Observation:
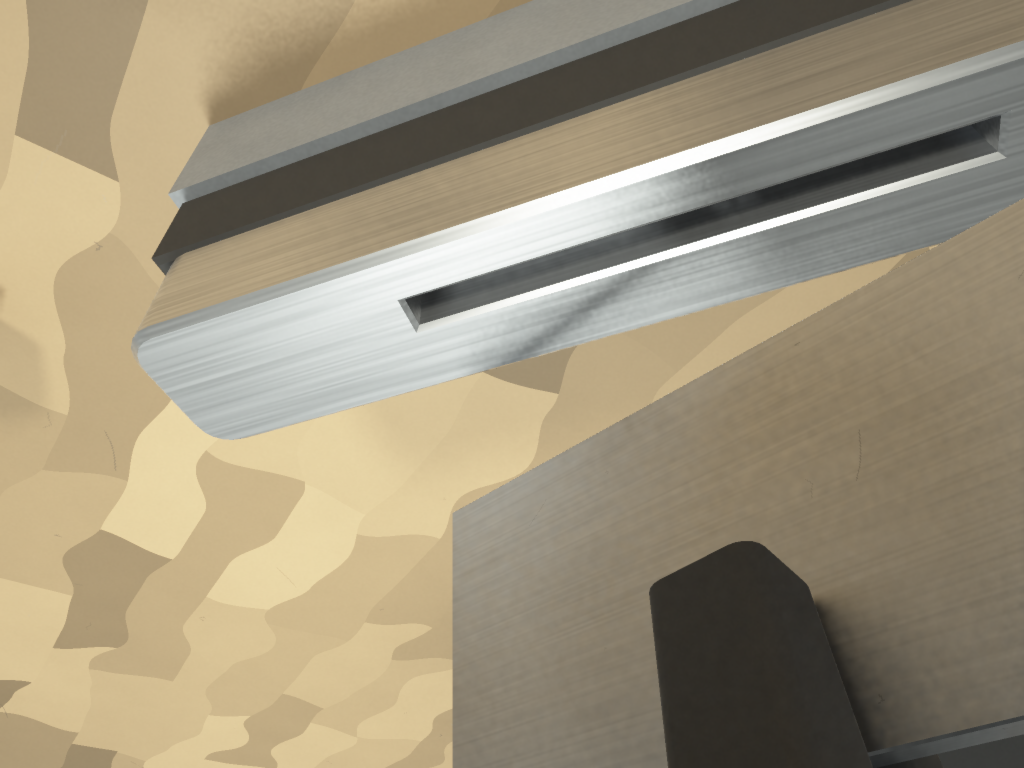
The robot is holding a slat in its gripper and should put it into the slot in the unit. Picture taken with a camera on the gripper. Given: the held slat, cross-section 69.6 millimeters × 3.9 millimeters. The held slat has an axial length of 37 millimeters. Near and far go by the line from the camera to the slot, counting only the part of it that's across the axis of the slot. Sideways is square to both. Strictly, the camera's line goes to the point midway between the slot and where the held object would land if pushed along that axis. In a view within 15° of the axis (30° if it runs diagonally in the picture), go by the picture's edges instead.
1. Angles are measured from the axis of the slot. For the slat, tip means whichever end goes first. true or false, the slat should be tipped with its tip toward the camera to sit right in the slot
false

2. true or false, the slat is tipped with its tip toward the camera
true

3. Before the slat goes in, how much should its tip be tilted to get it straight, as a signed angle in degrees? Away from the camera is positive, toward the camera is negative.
+6°

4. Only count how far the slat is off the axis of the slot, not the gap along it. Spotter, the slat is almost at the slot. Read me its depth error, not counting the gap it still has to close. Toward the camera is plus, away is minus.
-4.5 mm

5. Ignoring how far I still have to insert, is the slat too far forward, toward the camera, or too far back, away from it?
It's too far back.

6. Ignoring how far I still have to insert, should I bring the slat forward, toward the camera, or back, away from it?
I should bring it forward.

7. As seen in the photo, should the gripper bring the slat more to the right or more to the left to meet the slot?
It should bring it more to the right.

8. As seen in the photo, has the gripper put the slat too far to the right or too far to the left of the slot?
It has put it too far to the left.

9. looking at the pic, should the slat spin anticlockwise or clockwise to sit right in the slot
clockwise
